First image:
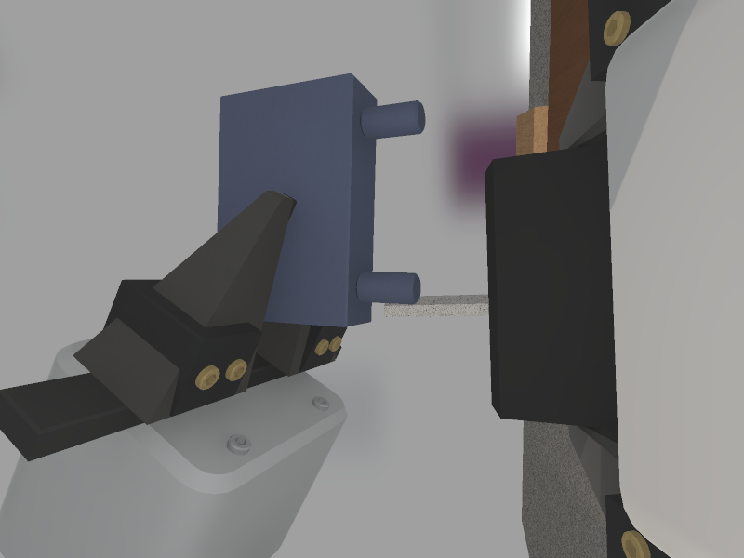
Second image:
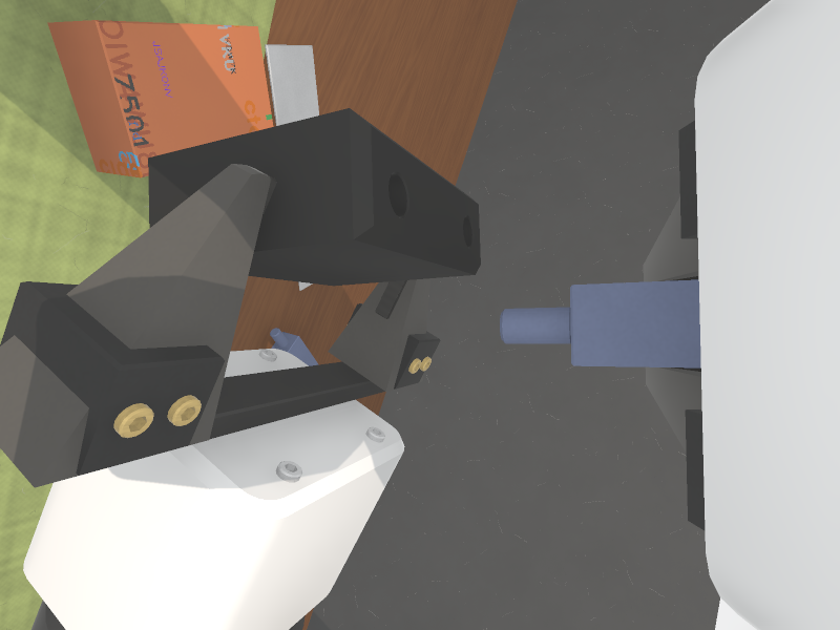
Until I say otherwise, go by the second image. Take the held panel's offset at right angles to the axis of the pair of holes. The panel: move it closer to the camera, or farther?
Closer

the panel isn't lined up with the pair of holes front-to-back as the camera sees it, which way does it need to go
forward, toward the camera

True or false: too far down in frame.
True

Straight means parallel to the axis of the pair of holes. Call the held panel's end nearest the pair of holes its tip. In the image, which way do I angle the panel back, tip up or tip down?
Tip down

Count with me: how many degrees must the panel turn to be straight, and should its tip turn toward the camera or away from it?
3 degrees, away from the camera.
